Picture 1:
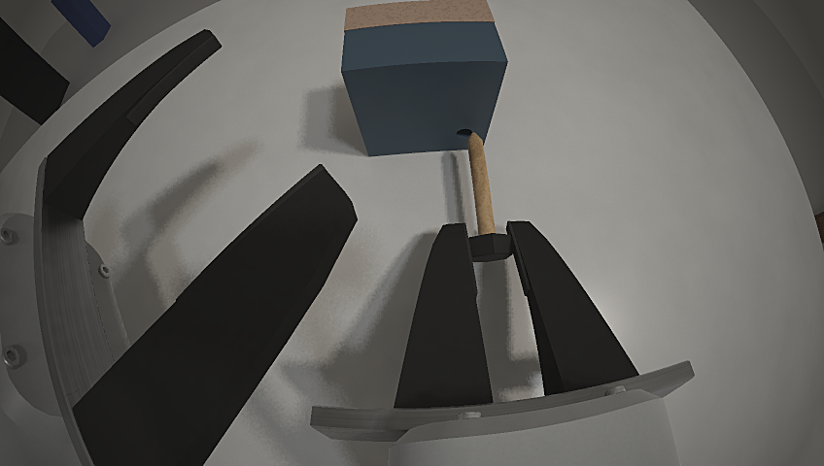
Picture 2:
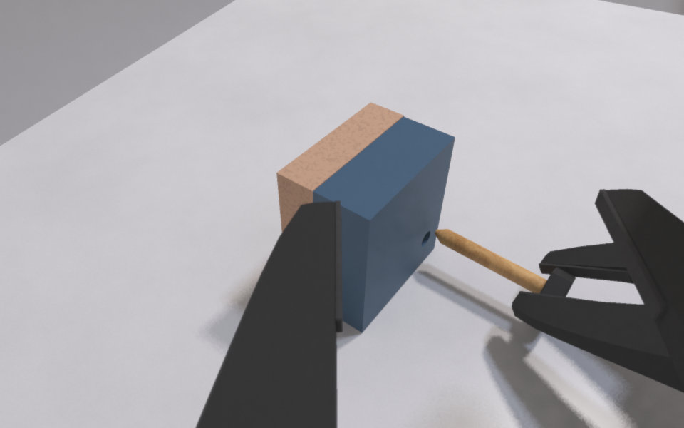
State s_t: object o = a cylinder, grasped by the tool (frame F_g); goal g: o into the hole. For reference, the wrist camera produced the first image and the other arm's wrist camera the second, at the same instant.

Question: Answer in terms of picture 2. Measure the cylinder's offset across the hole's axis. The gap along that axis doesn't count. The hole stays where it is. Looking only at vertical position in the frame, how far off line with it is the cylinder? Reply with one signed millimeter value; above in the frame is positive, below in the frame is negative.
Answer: +4.5 mm

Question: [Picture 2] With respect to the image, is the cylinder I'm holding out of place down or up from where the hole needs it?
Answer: up

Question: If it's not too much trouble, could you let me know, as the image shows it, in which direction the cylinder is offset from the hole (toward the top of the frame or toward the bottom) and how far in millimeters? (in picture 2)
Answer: Toward the top of the frame, 4.5 mm
